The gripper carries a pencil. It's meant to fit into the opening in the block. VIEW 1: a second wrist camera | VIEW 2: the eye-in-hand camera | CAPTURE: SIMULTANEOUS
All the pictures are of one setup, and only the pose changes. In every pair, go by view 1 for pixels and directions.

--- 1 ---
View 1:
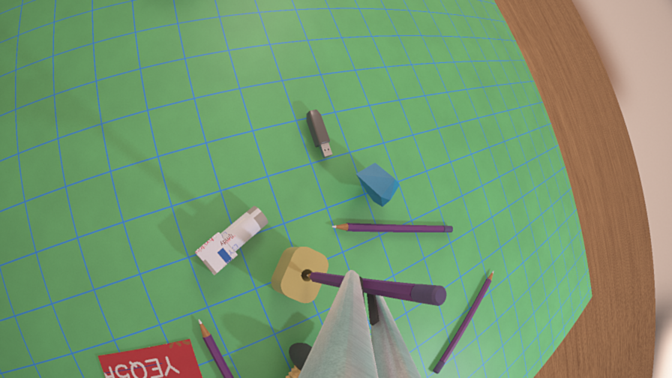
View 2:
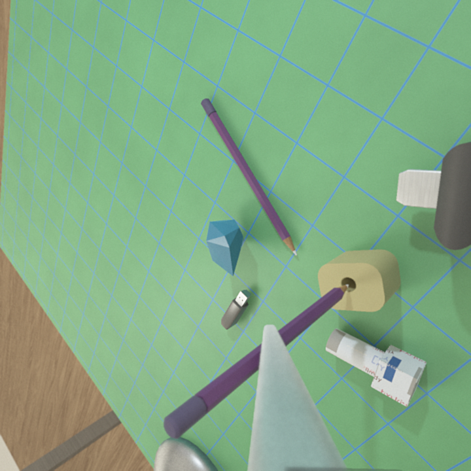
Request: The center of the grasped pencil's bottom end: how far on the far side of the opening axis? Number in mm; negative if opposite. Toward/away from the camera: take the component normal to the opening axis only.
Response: 0.0

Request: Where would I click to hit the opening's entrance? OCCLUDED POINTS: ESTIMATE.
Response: [307, 275]

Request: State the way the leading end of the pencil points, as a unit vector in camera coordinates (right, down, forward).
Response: [-0.42, 0.18, 0.89]

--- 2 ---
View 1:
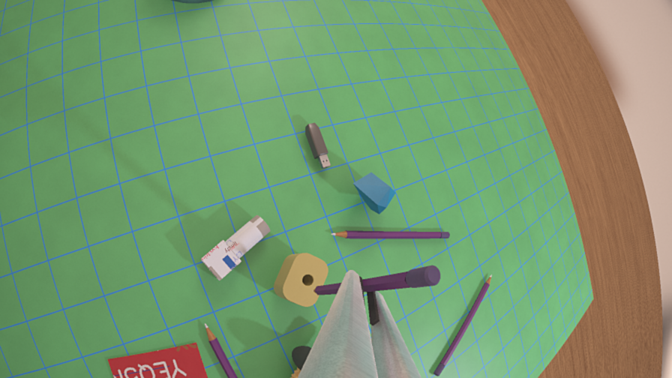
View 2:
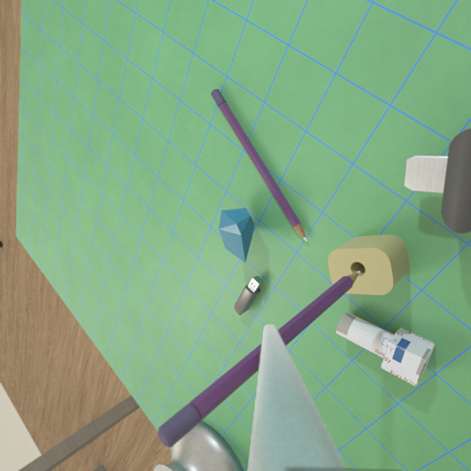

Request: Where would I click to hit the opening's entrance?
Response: [307, 280]

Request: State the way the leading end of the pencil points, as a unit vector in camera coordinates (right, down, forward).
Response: [-0.37, 0.31, 0.87]

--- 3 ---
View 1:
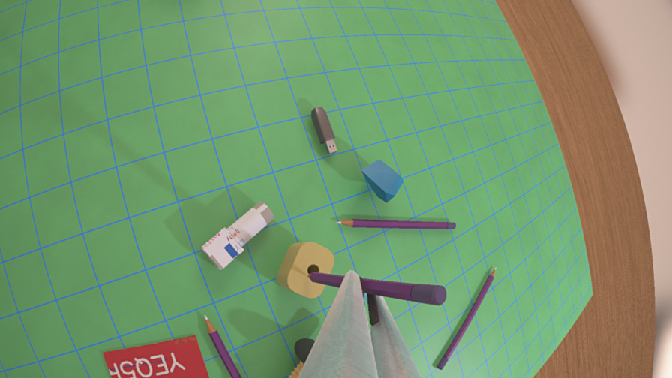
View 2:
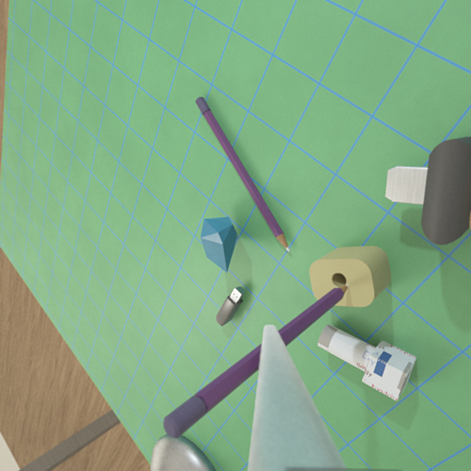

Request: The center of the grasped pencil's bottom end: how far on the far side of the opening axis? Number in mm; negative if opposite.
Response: -4.3

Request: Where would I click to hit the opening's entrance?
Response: [313, 270]

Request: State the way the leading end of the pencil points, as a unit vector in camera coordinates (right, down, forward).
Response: [-0.42, 0.18, 0.89]

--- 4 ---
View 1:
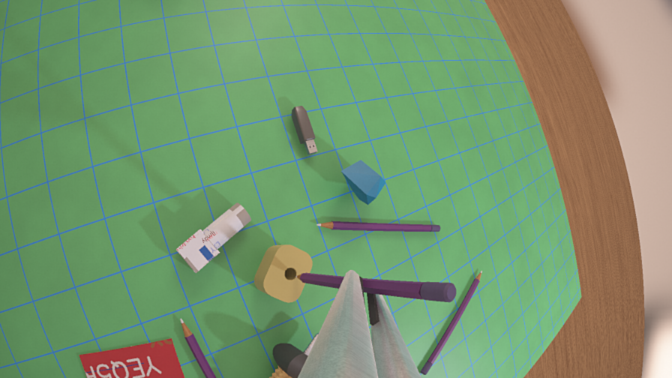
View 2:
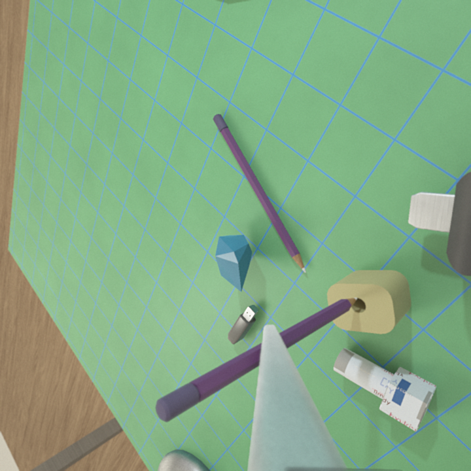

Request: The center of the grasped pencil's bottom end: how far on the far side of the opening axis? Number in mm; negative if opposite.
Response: 4.7

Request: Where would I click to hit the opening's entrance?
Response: [290, 274]

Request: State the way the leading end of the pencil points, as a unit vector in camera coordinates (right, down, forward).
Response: [-0.51, 0.18, 0.84]

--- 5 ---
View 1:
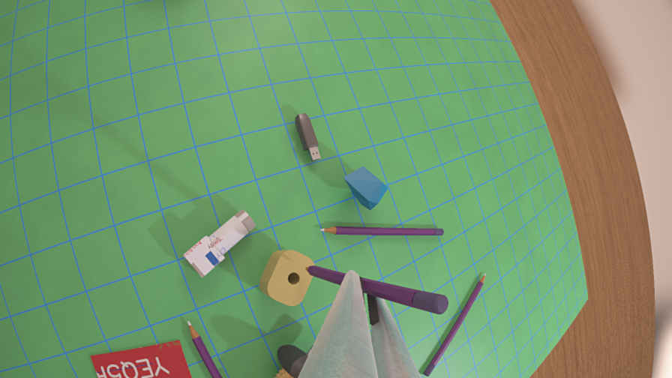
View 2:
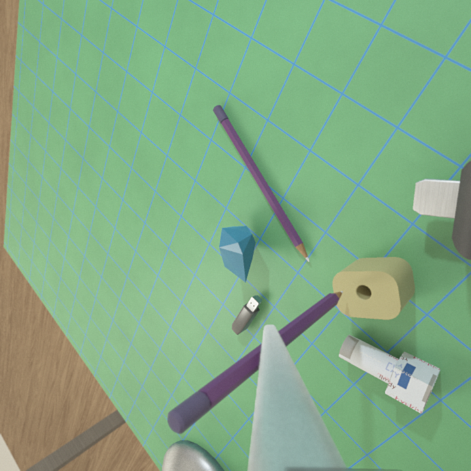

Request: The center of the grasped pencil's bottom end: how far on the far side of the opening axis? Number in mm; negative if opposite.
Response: 5.1

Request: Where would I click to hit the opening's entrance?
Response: [293, 278]

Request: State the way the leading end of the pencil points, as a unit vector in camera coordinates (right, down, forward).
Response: [-0.44, 0.11, 0.89]
